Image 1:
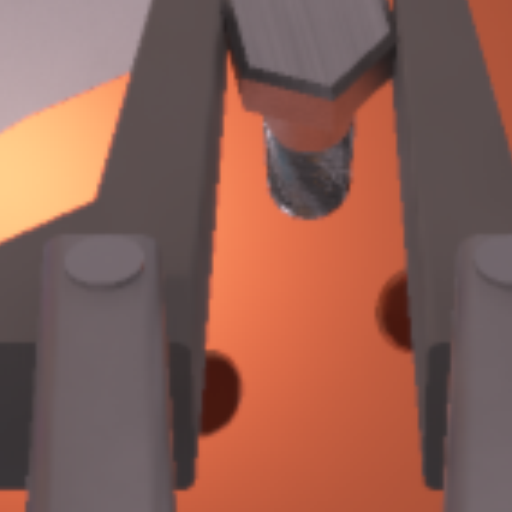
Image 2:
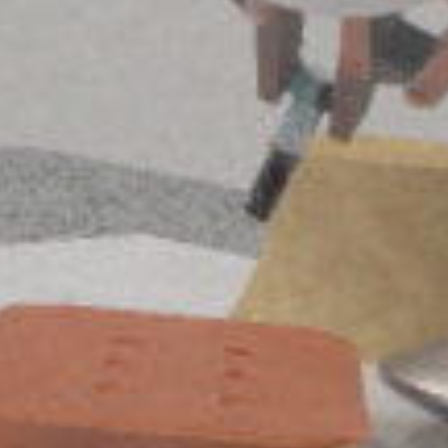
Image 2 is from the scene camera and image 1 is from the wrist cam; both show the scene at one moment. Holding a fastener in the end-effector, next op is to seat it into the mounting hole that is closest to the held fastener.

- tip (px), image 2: (254, 216)
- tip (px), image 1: (309, 181)
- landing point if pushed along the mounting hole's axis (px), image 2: (242, 348)
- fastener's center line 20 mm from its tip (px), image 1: (309, 98)
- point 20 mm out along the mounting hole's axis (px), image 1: (351, 254)
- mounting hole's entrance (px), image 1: (417, 308)
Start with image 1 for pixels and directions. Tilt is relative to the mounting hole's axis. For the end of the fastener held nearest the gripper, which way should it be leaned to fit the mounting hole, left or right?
left
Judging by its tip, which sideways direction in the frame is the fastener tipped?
Left
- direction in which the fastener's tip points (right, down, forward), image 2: [-0.42, 0.89, 0.19]
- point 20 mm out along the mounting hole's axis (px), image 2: (246, 263)
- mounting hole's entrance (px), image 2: (239, 351)
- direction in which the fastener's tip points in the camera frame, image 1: [0.00, 0.49, 0.87]
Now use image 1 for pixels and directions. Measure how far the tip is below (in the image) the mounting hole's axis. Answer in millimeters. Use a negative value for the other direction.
-4.0
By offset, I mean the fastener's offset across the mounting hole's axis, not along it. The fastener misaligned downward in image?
No
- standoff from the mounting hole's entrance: 30.3 mm
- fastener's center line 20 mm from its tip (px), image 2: (292, 138)
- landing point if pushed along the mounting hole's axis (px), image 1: (414, 272)
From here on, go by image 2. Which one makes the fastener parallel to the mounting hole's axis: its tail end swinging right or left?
left
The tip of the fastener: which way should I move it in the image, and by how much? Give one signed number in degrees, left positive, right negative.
-20.9°
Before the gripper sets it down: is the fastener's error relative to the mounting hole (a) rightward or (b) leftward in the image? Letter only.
a
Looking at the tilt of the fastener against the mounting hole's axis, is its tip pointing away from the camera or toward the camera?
away
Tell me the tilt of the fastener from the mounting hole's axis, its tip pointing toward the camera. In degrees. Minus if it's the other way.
-5.6
